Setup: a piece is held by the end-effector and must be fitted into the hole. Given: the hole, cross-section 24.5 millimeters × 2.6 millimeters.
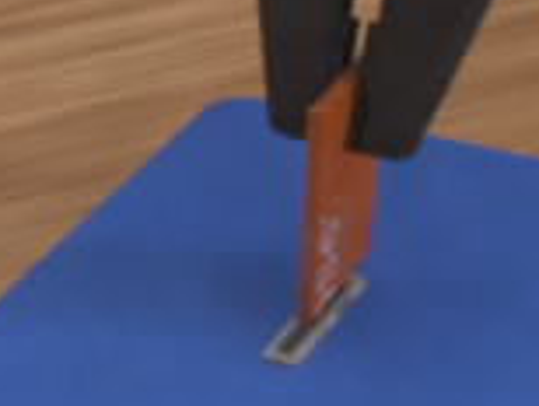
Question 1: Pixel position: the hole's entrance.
(315, 313)
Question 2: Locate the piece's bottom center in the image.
(333, 285)
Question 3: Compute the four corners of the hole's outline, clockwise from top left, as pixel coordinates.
(338, 274), (354, 278), (291, 355), (273, 350)
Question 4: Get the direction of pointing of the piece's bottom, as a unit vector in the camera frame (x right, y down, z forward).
[-0.07, 0.83, 0.56]
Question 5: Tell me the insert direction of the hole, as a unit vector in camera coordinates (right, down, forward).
[-0.06, 0.84, 0.54]
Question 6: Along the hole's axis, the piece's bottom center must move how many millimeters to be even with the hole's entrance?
2.3 mm
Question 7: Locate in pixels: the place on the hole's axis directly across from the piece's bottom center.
(316, 299)
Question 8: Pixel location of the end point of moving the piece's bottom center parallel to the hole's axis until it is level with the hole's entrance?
(333, 299)
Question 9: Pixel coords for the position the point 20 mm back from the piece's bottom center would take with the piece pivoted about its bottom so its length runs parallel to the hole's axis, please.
(341, 155)
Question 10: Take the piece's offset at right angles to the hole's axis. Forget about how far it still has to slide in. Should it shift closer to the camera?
Yes
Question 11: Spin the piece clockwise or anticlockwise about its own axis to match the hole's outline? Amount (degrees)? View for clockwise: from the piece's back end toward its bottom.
1 deg clockwise
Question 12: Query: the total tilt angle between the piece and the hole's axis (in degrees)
1
